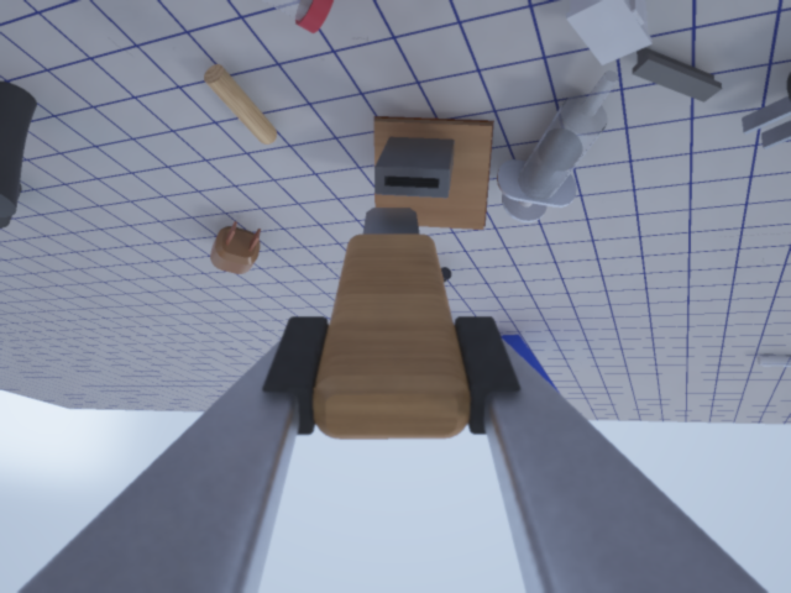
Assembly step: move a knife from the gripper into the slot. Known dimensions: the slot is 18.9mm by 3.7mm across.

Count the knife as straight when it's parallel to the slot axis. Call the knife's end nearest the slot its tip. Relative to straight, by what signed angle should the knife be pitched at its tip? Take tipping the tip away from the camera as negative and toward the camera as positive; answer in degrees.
+11°
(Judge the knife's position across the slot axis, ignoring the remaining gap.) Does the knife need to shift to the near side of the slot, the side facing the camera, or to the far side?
near
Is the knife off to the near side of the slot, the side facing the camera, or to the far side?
far
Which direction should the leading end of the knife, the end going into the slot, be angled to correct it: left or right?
right
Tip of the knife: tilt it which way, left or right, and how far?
5° to the right
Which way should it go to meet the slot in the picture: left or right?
Right
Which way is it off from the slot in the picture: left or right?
Left
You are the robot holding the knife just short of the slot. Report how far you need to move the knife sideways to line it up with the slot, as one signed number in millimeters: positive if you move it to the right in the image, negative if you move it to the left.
+3.7 mm
